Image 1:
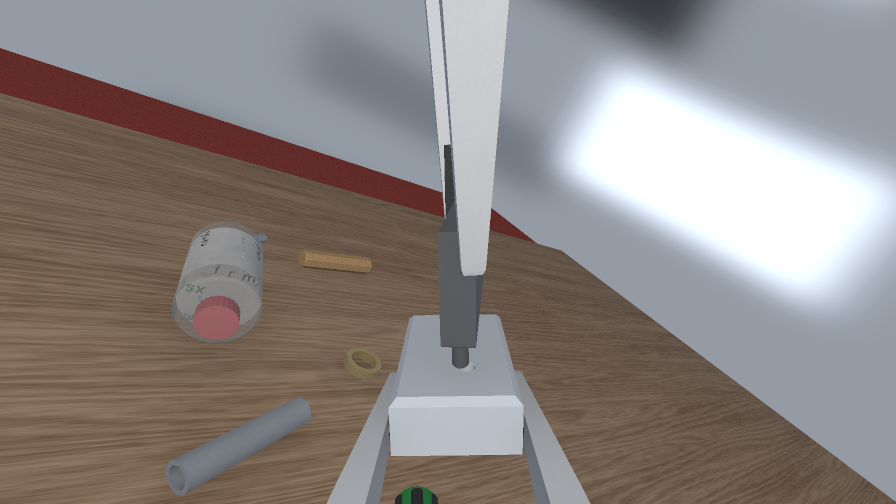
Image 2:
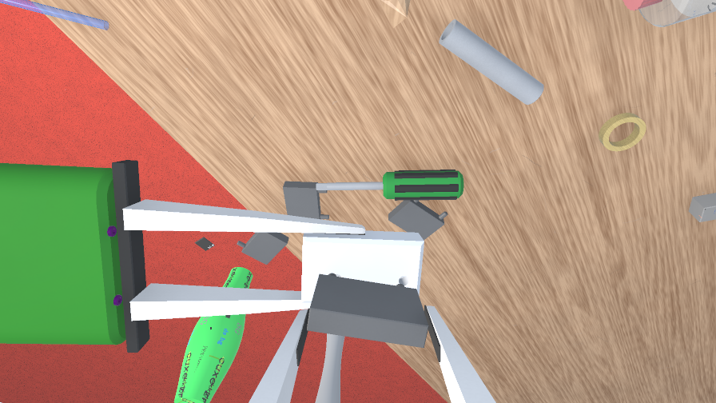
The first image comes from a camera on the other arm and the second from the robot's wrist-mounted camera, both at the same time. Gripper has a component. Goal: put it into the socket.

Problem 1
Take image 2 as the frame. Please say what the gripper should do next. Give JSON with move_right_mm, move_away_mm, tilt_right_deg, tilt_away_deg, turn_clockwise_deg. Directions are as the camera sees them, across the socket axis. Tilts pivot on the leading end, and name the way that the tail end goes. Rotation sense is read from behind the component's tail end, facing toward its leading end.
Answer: {"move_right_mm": 2.3, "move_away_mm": 0.6, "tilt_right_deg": 3, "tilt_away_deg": 1, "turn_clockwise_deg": -6}
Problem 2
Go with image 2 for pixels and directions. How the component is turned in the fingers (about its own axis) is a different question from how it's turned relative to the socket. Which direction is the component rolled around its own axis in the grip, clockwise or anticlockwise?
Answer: clockwise
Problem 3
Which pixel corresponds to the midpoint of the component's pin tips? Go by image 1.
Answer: (465, 337)
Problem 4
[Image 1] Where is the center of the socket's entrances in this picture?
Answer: (465, 341)
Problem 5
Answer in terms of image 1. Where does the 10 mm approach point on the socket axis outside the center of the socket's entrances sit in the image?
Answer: (464, 312)
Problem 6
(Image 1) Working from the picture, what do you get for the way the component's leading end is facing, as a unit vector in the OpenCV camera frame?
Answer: [0.02, 0.96, 0.29]
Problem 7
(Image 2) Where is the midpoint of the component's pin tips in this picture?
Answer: (366, 282)
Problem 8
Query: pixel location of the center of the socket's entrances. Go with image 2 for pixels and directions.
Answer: (370, 280)
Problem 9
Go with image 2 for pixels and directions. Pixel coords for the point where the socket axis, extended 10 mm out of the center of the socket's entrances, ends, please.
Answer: (372, 289)
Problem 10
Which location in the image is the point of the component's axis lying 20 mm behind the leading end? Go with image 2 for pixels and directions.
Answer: (366, 302)
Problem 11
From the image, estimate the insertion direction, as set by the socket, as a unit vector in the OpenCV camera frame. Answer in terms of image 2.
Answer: [-0.06, -0.21, 0.98]
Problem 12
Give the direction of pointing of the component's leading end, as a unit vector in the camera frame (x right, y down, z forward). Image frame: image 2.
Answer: [0.00, -0.20, 0.98]
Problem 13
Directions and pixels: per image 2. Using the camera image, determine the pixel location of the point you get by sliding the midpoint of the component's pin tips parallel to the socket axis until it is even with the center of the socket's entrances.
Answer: (365, 279)
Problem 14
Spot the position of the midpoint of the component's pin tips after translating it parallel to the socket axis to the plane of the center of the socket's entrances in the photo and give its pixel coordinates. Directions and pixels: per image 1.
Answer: (465, 345)
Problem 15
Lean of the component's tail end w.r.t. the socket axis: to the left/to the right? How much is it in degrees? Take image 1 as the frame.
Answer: 0 deg
